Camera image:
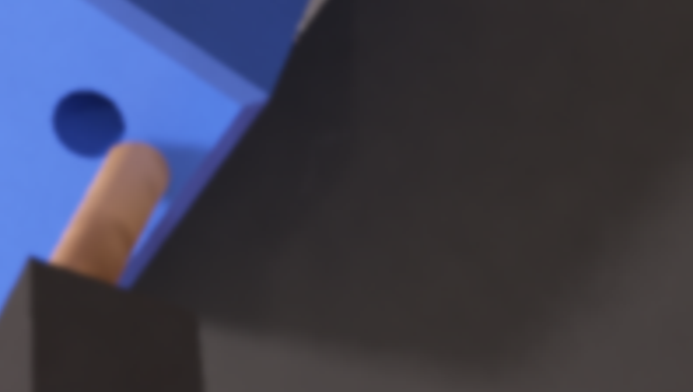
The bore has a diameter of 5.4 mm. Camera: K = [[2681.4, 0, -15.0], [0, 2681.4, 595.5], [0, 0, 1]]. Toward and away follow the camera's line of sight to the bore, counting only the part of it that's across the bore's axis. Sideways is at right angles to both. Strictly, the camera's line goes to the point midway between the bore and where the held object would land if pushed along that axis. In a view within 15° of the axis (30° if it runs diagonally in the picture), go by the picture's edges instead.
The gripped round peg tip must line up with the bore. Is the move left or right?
Left
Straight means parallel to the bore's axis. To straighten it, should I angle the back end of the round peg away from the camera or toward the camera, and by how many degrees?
Toward the camera, 3 degrees
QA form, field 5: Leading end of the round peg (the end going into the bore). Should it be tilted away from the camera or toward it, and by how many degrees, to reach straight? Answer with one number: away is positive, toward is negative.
3°
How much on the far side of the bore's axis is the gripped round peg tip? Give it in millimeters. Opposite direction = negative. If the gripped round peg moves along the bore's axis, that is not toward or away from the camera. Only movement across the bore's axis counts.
1.4
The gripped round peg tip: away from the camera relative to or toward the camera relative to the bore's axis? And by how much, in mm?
Away, 1.4 mm
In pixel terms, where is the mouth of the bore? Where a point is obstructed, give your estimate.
[88, 124]
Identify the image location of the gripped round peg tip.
[137, 171]
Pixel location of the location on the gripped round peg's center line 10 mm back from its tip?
[100, 240]
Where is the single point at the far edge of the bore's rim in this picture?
[73, 154]
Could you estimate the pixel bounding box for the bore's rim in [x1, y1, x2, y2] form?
[51, 88, 125, 158]
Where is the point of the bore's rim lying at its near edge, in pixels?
[103, 93]
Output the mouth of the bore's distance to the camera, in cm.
19.3 cm
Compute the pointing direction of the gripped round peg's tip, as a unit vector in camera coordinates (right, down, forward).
[0.30, -0.59, 0.75]
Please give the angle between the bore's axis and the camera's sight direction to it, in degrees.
29°
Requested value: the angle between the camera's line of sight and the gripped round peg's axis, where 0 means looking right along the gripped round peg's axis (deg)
32°
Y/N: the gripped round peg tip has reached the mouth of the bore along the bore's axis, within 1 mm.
Yes
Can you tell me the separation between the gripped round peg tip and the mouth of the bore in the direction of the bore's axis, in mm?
0.3 mm
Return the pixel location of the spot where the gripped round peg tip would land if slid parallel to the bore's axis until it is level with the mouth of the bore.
[138, 169]
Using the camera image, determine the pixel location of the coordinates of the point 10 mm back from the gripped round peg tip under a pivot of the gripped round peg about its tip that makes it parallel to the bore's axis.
[105, 236]
